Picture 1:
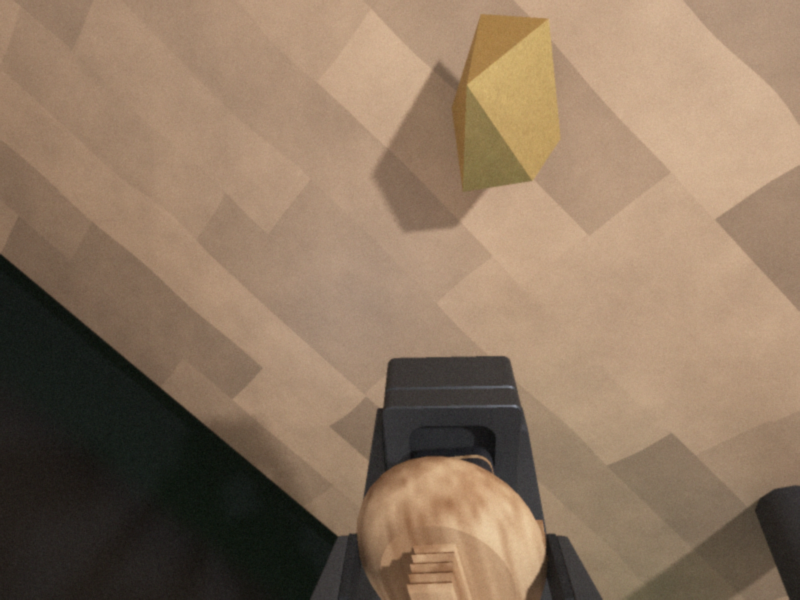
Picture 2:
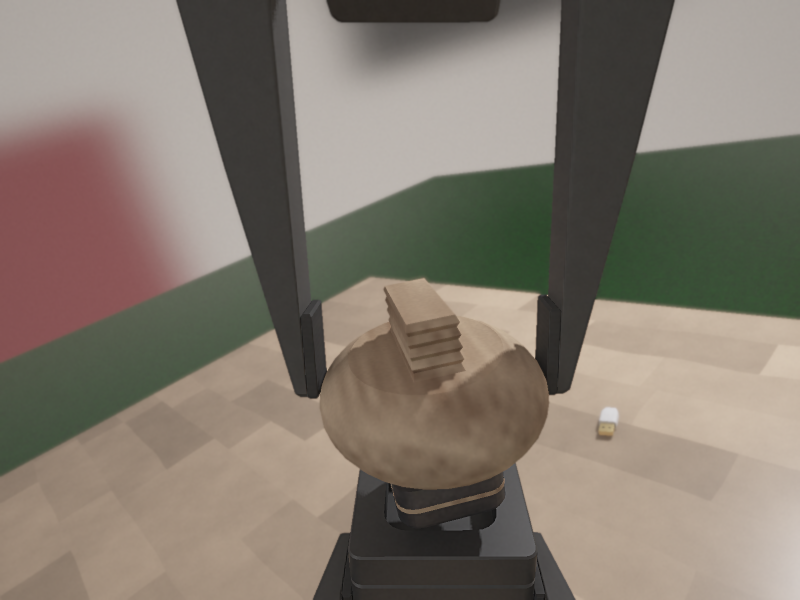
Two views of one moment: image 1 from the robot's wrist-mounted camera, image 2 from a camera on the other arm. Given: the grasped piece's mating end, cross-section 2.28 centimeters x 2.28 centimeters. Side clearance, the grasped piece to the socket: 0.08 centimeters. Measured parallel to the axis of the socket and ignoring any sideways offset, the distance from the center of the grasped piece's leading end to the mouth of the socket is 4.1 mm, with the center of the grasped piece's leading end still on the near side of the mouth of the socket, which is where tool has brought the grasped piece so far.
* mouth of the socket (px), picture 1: [452, 457]
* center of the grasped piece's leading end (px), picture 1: [456, 478]
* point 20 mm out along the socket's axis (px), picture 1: [455, 517]
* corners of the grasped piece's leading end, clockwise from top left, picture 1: [410, 452], [486, 444], [501, 503], [428, 508]
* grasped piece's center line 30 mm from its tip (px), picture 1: [448, 572]
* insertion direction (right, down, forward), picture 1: [0.04, -0.49, 0.87]
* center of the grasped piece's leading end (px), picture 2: [443, 485]
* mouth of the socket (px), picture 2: [438, 487]
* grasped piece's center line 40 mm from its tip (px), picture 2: [419, 317]
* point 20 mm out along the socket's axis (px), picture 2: [438, 415]
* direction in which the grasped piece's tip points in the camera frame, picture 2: [0.15, 0.94, 0.32]
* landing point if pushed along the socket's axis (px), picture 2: [443, 499]
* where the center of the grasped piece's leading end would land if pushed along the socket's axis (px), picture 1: [455, 467]

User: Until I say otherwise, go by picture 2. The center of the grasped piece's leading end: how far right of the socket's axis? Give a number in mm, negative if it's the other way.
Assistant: 1.1

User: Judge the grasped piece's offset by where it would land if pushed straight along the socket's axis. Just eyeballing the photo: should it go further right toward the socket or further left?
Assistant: It should go further left.

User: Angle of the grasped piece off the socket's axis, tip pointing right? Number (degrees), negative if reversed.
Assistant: 7

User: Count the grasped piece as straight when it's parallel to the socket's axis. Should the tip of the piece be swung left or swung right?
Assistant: It should be swung left.

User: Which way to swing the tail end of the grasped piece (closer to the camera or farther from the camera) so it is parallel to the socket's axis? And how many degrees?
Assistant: closer, 4 degrees

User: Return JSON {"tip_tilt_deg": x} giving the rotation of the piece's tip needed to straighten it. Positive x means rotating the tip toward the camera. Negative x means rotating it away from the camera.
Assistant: {"tip_tilt_deg": -4}

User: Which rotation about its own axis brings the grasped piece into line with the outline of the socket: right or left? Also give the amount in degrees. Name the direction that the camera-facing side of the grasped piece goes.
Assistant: left, 12 degrees

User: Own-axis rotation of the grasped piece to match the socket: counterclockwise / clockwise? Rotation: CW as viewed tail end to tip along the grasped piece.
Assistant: clockwise

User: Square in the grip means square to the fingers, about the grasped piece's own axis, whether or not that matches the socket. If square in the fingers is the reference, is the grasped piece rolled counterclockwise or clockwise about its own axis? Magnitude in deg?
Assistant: counterclockwise, 12 degrees

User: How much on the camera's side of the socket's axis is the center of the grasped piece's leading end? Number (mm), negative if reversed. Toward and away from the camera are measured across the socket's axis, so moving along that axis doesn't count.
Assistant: 3.7
